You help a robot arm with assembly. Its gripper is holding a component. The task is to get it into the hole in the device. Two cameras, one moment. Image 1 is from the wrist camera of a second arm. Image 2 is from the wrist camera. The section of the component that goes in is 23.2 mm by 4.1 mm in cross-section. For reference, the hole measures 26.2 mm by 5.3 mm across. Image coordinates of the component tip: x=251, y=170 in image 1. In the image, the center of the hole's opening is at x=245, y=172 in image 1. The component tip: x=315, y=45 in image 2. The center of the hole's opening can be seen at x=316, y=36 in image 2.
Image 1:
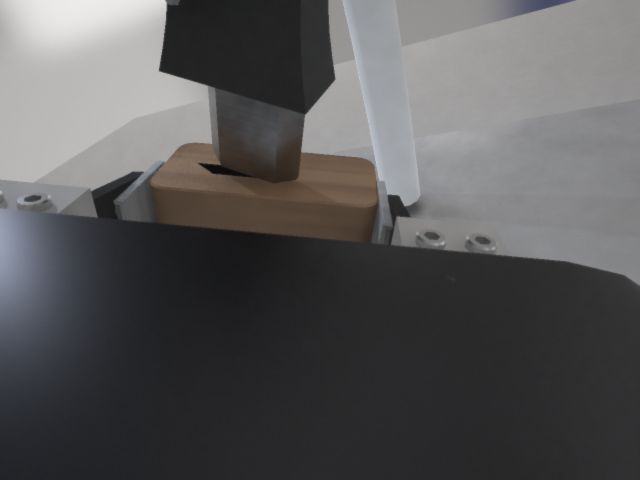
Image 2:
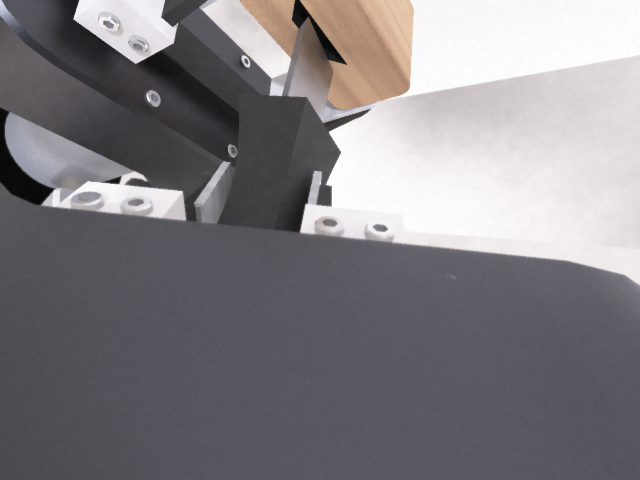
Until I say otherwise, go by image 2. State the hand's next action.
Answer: Tilt the component's rear end 6° to the right and 9° nearer to the camera, pivoting on its leading end. Roll it 16° anticlockwise, as seen from its rear end. Move the component 1.9 mm nearer to the camera. Then guide it straight in.
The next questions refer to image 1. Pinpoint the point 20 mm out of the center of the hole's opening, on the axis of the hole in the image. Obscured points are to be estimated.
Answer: x=242, y=88
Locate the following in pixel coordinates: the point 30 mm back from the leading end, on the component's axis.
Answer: x=251, y=41
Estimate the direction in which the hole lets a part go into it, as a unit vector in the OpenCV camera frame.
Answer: [-0.07, 0.81, 0.58]
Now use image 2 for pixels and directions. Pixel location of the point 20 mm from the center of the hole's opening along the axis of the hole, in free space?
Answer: x=307, y=101
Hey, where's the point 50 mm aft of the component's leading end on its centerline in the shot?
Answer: x=272, y=223
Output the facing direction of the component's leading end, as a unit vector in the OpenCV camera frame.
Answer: [0.21, -0.97, 0.13]
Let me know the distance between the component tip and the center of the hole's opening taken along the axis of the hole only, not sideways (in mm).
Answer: 1.1 mm
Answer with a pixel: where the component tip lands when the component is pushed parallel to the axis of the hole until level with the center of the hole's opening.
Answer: x=315, y=42
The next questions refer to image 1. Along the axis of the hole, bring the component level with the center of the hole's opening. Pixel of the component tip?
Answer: x=251, y=174
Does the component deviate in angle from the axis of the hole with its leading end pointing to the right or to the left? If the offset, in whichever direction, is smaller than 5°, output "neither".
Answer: neither
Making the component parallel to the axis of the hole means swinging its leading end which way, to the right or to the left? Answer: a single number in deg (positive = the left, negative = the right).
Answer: -1
